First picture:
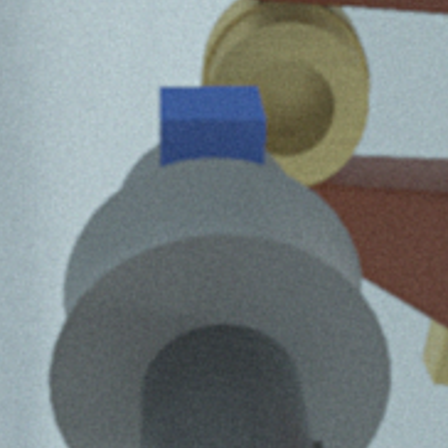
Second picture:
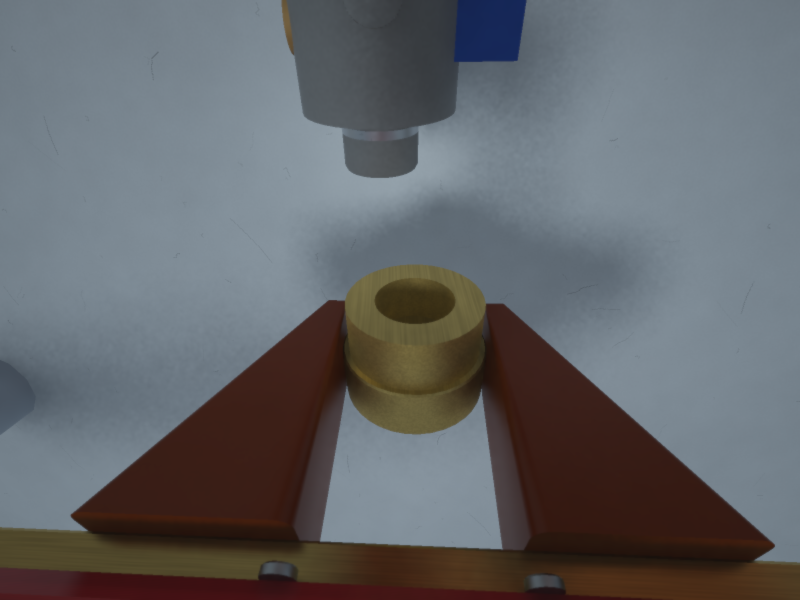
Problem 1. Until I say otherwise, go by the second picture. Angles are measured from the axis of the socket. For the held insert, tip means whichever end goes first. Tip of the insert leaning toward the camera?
No

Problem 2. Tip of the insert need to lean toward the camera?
Yes

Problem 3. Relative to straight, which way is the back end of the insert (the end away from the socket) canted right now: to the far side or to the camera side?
Camera side

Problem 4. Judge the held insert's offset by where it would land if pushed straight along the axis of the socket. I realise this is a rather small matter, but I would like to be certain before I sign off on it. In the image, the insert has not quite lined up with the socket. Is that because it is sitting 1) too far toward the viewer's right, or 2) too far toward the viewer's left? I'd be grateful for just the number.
2

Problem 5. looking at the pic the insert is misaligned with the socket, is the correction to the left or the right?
to the right

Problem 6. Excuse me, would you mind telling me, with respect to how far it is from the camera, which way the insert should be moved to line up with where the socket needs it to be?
Nearer the camera

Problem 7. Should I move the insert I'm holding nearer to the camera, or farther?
I should move it nearer.
